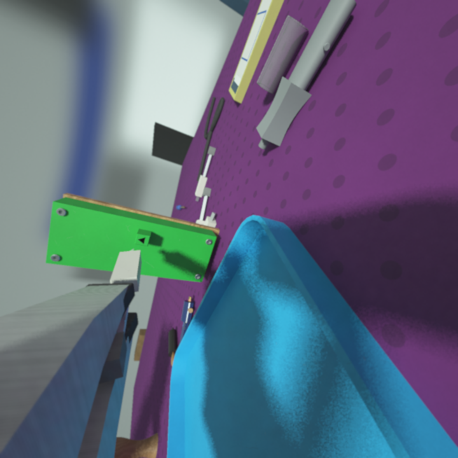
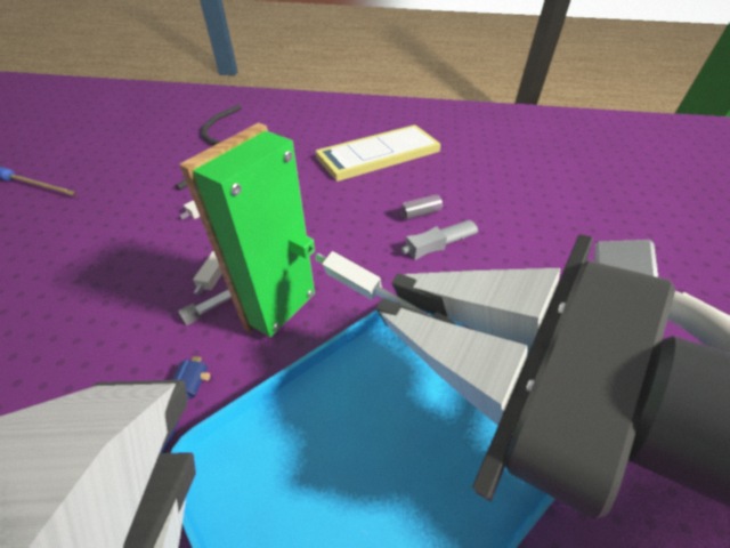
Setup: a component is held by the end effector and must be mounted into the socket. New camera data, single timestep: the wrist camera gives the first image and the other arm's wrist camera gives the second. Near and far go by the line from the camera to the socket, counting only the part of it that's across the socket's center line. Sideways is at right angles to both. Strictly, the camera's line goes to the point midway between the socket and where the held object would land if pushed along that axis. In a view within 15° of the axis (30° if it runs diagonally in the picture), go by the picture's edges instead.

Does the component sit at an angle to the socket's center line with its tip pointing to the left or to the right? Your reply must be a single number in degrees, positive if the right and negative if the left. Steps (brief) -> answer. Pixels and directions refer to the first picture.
Tip at (132, 251)
50 mm back along its center line: (121, 301)
If it were straight, that would be at (114, 299)
The difference has a component of 7.7 px to the right
At about 2.55 px/mm, that's 7.7 / 2.55 = 3.0 mm
Its back end leans asin(3.0 / 50) = 3° that way, so its tip points to the left
Final answer: -3
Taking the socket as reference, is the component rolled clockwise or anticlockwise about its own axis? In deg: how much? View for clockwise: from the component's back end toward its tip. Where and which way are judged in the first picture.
Unclear from this view: probably between 1° clockwise and 40° anticlockwise. I'd look again from closer, or from another side.
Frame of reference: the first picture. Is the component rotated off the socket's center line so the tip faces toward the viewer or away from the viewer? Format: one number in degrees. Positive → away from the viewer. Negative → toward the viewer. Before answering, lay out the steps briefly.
If it were straight, the component would be seen about 25° from end-on
It's seen about 26° from end-on
Its back end leans 26 - 25 = 1° away from the viewer, so its tip points toward the viewer
Final answer: -1
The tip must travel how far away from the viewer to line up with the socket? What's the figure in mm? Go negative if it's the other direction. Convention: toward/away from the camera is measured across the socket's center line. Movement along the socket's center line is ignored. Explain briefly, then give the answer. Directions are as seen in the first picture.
The first picture: tip at (132, 251), socket at (142, 240)
The second picture: tip at (317, 255), socket at (309, 249)
Let g be the gap along the axis, d the offset away from the first picture's camera, and s the offset to the right in the first picture
s ≈ -3.7 mm
In the first picture it looks 8.5 mm out along the axis: 0.37 g + 0.93 d + 0.03 s = 8.5
In the second picture it looks 5.1 mm out along the axis: 0.85 g - 0.36 d + 0.38 s = 5.1
Solving: g = 9.9 mm, d = 5.3 mm
Final answer: -5.3
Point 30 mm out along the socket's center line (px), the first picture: (136, 259)
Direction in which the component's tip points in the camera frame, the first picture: [-0.34, -0.34, 0.88]
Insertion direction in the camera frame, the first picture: [-0.29, -0.31, 0.91]
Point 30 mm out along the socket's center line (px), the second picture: (353, 270)
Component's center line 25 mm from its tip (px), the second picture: (354, 277)
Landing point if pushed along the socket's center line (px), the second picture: (303, 249)
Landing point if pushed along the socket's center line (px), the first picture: (134, 245)
